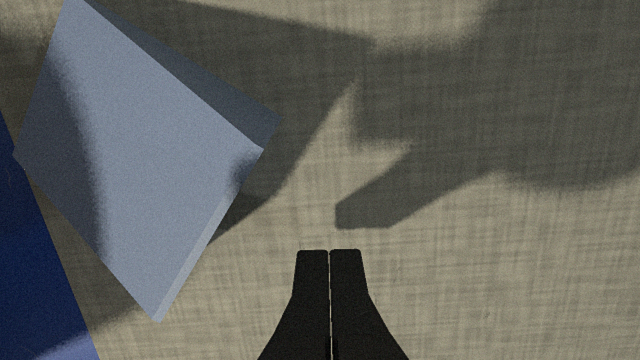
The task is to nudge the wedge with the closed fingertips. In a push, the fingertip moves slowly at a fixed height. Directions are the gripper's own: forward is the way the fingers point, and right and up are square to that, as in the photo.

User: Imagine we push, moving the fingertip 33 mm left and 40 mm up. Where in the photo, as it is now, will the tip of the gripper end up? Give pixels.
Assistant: (183, 117)

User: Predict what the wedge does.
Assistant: It slides, and turns counterclockwise by about 30° (seen from above).
